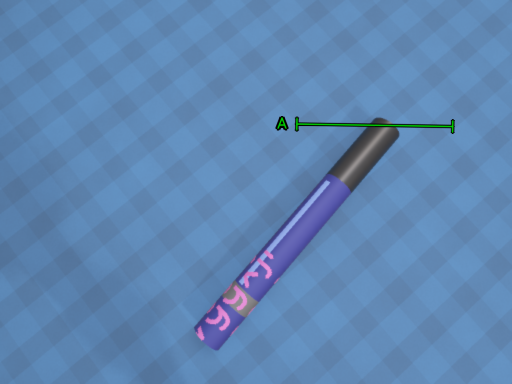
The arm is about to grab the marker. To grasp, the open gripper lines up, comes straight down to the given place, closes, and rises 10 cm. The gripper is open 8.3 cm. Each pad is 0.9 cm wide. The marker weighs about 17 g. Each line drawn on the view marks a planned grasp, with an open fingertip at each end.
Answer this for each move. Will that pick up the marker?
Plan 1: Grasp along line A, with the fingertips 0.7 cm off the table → No
